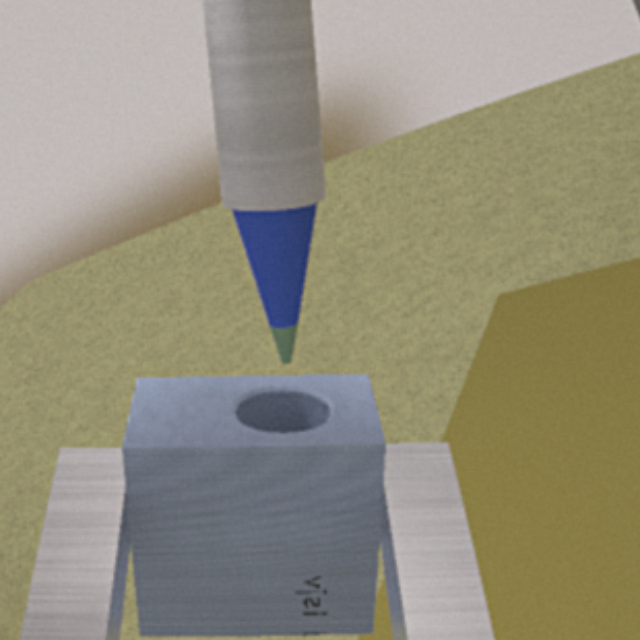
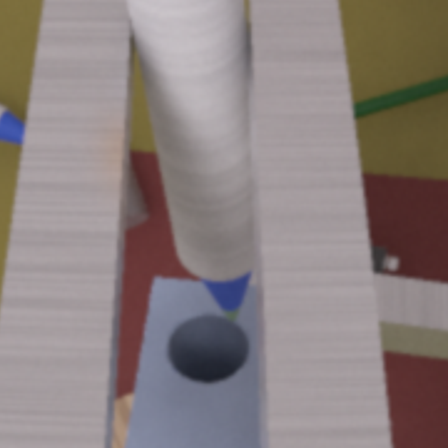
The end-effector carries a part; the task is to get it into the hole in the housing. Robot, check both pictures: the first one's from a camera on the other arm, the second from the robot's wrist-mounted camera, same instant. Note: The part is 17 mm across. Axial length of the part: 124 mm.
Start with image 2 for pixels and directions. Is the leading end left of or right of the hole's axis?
Right

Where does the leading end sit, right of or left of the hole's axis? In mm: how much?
5 mm right
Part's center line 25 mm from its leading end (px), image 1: (275, 221)
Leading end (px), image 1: (286, 362)
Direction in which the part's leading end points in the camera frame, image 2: [0.14, 0.73, 0.66]
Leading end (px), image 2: (232, 317)
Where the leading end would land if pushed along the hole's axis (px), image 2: (232, 346)
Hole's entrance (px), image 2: (208, 346)
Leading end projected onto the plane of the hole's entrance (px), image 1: (286, 421)

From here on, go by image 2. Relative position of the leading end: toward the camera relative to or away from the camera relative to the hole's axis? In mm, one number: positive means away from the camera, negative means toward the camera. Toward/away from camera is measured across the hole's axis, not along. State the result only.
0

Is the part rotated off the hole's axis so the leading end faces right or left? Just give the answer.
Right

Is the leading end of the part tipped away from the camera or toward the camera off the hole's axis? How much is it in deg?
3.3 deg away

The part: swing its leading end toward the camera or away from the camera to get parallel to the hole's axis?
Toward
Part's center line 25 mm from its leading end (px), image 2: (223, 253)
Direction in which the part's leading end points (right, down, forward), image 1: [0.09, 0.91, 0.41]
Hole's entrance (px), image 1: (283, 408)
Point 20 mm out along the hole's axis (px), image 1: (282, 306)
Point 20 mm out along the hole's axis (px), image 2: (206, 295)

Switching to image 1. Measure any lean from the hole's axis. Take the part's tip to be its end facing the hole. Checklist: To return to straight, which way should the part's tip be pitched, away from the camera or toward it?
The tip should be pitched 3.6° away from the camera.

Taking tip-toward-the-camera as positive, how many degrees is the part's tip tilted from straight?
3.6 degrees
